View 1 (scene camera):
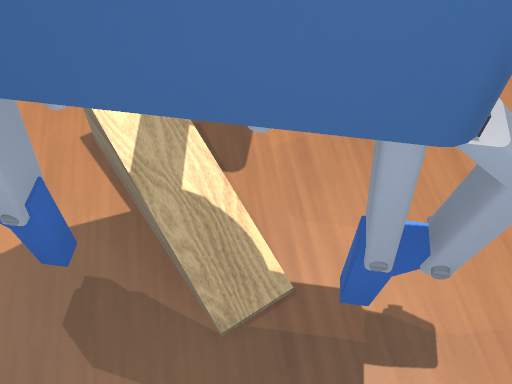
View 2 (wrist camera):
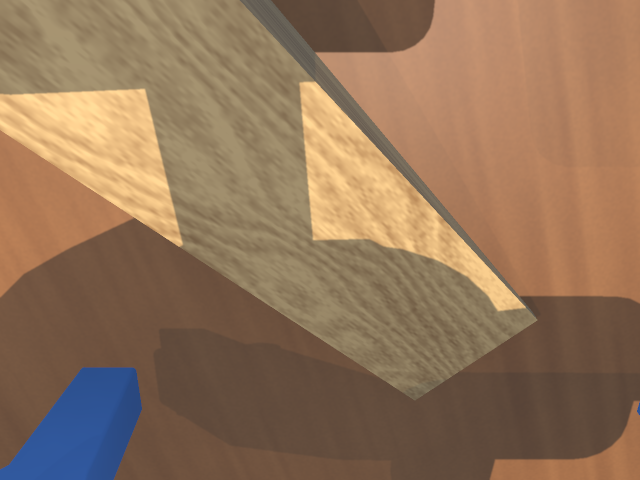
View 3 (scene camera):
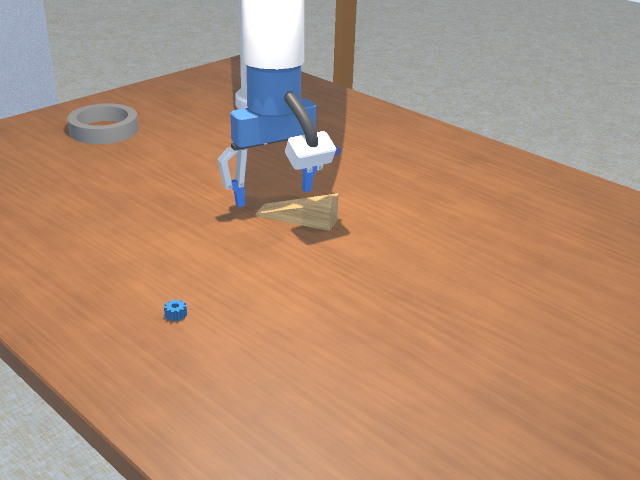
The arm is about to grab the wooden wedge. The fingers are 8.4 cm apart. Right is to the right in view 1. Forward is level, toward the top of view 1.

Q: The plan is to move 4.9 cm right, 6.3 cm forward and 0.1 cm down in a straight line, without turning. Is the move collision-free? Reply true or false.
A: false
